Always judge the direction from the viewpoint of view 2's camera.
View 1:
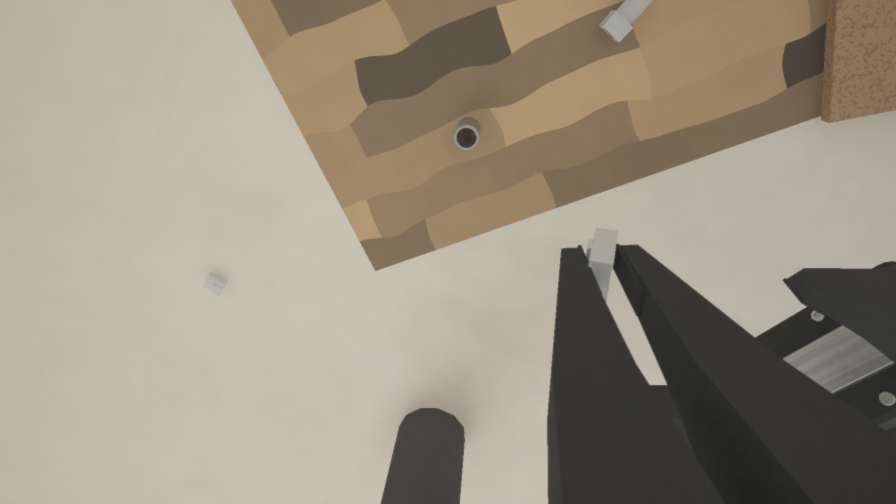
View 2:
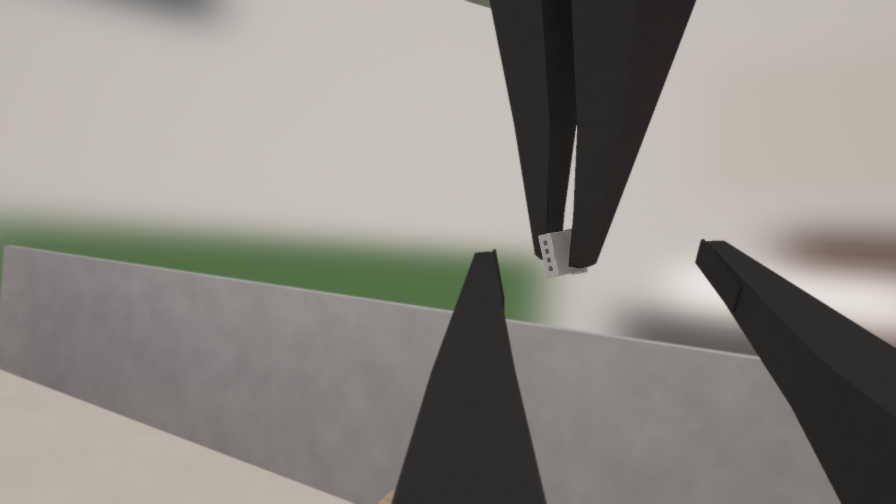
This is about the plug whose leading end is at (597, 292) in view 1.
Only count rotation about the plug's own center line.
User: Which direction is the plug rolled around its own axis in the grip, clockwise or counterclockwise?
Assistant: Counterclockwise
